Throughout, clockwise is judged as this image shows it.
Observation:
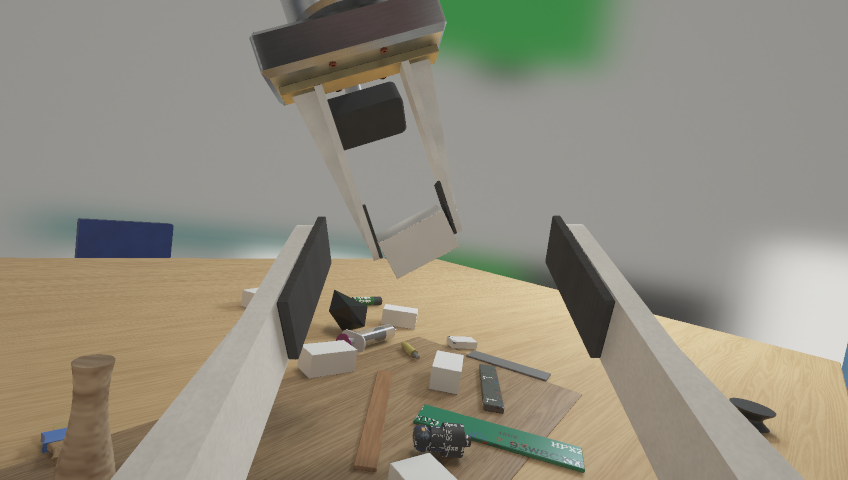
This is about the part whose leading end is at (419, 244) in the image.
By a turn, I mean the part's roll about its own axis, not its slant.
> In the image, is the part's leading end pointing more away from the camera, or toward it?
Toward
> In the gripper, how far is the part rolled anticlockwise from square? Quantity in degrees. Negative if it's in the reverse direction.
+10
